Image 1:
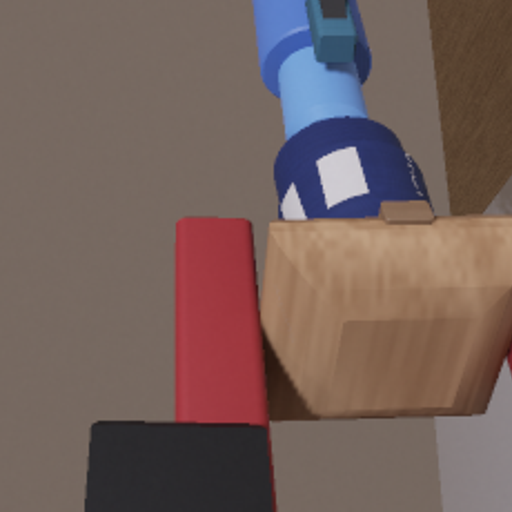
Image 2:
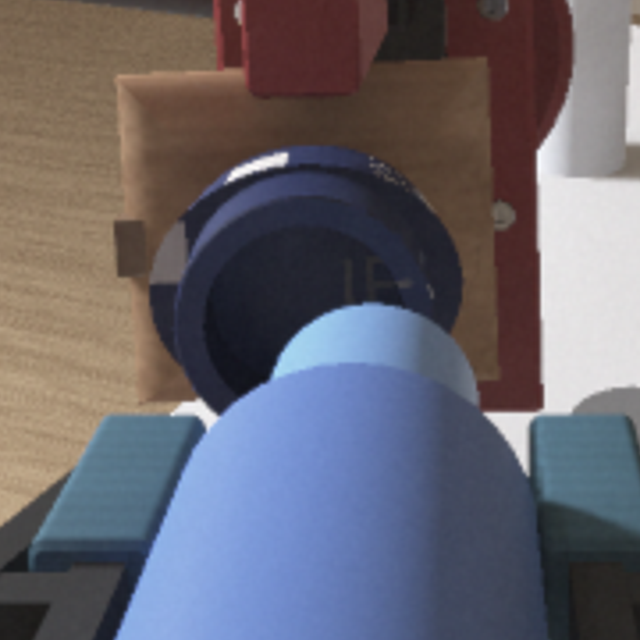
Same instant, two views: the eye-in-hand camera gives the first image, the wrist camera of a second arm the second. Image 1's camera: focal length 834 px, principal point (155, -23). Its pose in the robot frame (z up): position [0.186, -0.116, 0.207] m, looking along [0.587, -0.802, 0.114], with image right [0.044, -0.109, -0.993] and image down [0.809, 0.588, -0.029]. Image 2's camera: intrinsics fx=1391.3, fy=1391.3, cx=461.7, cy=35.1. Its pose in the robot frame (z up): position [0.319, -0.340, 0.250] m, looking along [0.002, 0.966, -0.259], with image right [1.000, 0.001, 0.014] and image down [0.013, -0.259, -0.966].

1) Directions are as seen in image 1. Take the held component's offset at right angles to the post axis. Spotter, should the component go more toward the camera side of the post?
No
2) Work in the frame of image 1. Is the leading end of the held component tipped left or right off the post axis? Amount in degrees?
Left, 5 deg
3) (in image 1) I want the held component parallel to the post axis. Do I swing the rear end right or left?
Left
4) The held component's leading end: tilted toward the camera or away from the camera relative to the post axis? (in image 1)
Away
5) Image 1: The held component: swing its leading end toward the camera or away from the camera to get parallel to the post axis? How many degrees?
Toward, 4 deg
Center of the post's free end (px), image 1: (329, 140)
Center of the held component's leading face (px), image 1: (338, 165)
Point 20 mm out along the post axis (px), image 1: (345, 222)
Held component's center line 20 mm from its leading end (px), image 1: (365, 252)
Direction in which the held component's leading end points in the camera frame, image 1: [-0.03, -0.52, 0.86]
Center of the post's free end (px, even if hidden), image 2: (375, 392)
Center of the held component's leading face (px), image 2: (304, 323)
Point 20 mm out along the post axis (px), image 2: (387, 304)
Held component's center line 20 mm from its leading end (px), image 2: (309, 263)
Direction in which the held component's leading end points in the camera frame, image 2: [0.09, 0.12, -0.99]
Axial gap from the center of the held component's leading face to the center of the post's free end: 12.9 mm
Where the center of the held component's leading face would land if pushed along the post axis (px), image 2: (287, 382)
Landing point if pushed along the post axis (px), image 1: (328, 115)
